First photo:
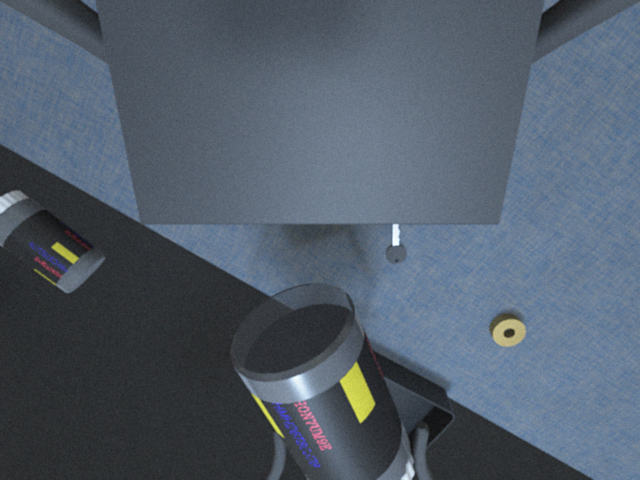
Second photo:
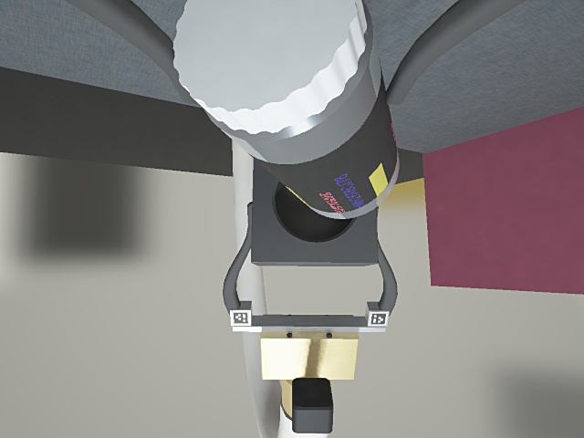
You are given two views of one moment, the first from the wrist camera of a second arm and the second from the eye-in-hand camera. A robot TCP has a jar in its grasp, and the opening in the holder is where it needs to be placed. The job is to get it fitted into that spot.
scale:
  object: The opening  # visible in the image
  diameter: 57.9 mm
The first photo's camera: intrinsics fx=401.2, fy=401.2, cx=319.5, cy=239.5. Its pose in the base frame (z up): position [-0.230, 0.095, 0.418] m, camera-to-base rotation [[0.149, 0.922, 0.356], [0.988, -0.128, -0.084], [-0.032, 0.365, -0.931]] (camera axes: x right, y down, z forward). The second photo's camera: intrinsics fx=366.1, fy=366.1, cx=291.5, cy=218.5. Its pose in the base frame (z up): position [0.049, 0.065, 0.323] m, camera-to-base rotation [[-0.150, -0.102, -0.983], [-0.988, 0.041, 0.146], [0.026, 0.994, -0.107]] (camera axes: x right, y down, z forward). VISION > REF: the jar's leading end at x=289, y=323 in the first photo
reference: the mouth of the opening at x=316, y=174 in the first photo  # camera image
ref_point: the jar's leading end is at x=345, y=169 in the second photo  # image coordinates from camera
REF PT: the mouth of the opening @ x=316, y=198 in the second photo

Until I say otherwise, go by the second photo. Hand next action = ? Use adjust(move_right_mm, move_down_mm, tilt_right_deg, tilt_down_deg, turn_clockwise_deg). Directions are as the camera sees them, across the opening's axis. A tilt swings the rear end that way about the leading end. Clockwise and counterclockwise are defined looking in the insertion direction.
adjust(-11.1, 1.3, 20, 5, 0)
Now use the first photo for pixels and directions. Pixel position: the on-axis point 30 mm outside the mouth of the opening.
x=316, y=253
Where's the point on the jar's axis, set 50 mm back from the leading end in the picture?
x=330, y=400
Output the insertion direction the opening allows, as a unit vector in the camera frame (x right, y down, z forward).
[0.00, -0.91, -0.42]
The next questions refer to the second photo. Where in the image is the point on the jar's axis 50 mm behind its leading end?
x=319, y=124
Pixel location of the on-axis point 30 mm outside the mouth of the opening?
x=319, y=187
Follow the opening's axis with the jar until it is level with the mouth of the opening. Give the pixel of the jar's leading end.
x=332, y=196
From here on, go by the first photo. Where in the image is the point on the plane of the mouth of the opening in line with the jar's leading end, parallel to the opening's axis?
x=284, y=173
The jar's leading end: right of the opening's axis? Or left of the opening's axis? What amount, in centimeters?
left, 1.10 cm
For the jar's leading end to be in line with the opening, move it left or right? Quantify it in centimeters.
right, 1.10 cm
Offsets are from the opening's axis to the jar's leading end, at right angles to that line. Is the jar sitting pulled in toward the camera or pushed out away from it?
Pushed out away from the camera, 1.9 mm.
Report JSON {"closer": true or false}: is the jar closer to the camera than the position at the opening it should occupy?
{"closer": false}
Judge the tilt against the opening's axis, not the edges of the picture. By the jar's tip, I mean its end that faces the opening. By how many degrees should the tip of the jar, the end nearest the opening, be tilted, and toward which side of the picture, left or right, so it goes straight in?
20.2° to the right
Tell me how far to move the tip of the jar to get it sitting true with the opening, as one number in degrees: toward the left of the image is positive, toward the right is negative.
-20.2°
